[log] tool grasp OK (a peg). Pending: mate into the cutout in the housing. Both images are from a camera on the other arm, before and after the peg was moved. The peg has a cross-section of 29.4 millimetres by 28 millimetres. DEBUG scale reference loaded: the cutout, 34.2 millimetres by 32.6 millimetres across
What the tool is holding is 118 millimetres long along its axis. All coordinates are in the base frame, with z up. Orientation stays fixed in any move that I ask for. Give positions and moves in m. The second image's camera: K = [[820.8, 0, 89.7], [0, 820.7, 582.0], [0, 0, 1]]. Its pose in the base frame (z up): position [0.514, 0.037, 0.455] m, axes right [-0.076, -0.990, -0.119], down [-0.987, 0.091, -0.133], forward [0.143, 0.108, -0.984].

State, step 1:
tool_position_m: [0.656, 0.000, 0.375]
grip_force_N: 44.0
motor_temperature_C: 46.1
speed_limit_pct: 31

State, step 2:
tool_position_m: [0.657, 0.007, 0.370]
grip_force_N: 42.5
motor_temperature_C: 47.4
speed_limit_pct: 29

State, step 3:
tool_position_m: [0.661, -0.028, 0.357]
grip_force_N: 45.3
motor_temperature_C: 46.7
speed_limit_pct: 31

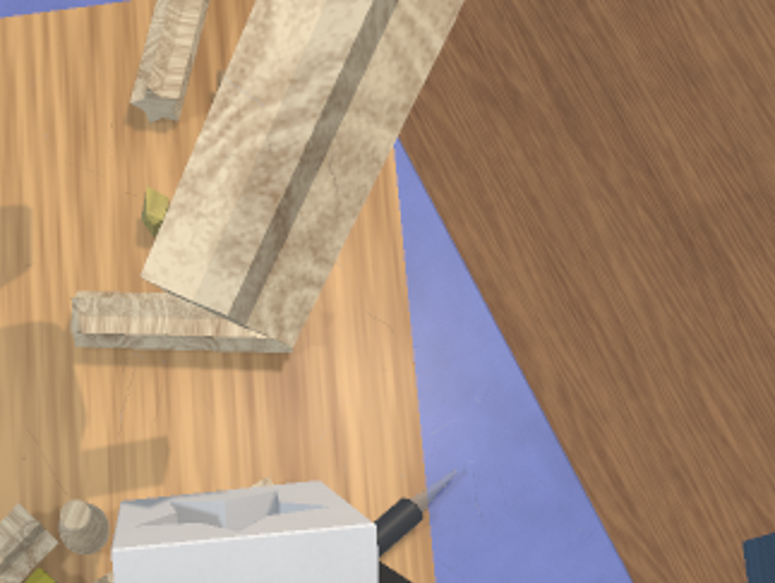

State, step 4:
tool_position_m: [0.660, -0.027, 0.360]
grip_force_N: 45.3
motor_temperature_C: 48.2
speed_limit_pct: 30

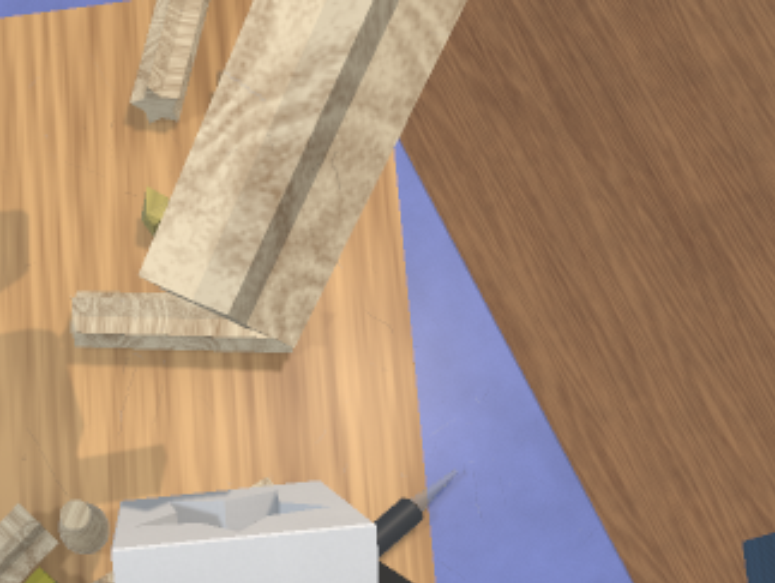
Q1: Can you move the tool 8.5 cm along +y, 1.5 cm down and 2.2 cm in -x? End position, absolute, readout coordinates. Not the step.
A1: [0.638, 0.058, 0.345]
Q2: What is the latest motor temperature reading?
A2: 48.2 C
